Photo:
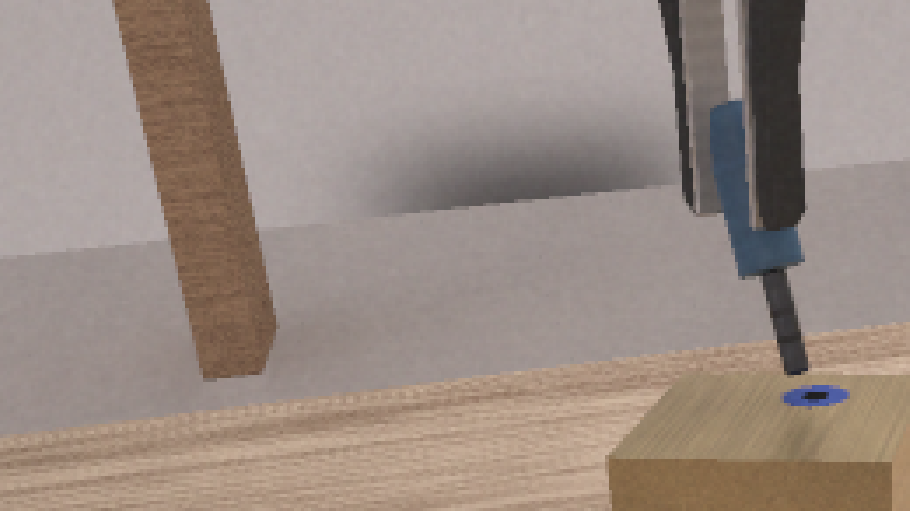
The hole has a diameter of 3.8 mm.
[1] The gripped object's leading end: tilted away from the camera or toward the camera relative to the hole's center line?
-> Toward
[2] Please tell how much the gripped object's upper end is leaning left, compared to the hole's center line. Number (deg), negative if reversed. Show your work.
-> Leading end at (798, 374)
30 mm back along its center line: (742, 148)
If it were straight, that would be at (786, 140)
The difference has a component of 46.2 px left
At about 7.84 px/mm, that's 46.2 / 7.84 = 5.9 mm
Its upper end leans asin(5.9 / 30) = 11° that way, so its leading end points right
Final answer: 11
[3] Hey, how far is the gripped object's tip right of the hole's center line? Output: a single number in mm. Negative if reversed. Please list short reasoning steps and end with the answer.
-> Leading end at (798, 374), hole at (815, 396)
Gap along the axis ≈ 3.1 mm
Pushed straight in, it lands at (799, 396)
Its miss has a component of 15.6 px left
Scale that way ≈ 7.44 px/mm
Offset = 15.6 / 7.44 = 2.1 mm
Final answer: -2.1
